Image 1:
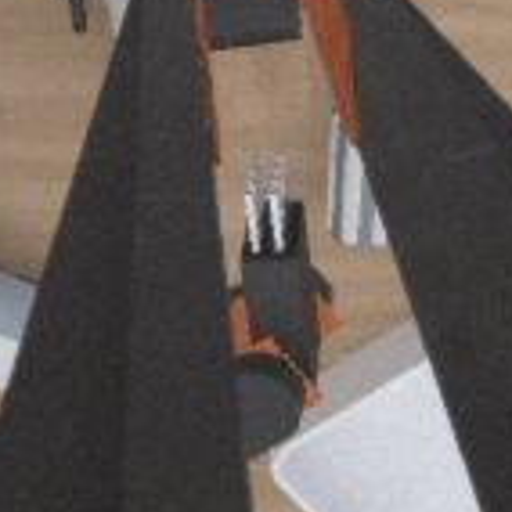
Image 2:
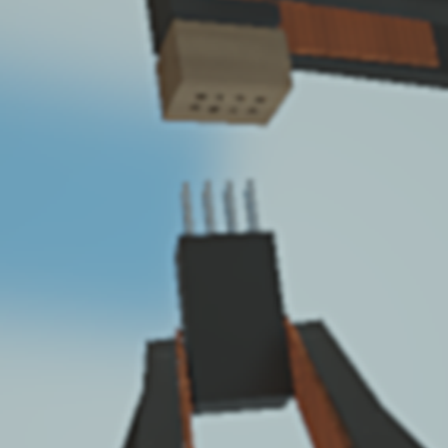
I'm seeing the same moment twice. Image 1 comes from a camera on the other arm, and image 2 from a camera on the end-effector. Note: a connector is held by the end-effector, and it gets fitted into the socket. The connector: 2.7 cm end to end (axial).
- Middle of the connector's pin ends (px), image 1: (264, 172)
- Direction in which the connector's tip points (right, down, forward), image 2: [-0.11, -0.96, 0.24]

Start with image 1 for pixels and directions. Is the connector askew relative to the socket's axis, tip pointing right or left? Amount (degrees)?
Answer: 1° left

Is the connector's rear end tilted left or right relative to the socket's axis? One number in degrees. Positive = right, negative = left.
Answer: 1
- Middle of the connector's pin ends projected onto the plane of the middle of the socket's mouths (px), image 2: (203, 102)

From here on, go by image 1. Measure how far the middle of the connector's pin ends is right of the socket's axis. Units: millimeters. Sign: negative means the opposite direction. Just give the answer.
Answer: -0.2
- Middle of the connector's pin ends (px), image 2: (216, 186)

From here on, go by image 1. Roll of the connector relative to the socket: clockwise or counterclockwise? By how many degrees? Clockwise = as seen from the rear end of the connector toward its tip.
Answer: 12° counterclockwise

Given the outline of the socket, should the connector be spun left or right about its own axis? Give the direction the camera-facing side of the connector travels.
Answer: Right

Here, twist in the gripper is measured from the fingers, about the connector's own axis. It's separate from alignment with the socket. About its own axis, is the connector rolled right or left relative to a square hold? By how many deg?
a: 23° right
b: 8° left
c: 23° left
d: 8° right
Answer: d
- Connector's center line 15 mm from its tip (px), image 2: (230, 306)

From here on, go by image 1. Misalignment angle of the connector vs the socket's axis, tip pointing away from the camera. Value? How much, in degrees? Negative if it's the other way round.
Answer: -2
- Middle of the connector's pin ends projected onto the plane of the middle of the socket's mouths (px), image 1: (253, 77)
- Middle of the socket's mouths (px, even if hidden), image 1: (257, 90)

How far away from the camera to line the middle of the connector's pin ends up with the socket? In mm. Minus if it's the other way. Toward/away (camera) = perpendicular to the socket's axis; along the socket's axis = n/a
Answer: -3.1
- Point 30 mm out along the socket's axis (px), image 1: (284, 336)
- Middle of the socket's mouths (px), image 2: (227, 104)
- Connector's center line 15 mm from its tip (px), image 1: (280, 288)
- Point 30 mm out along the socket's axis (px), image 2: (264, 334)
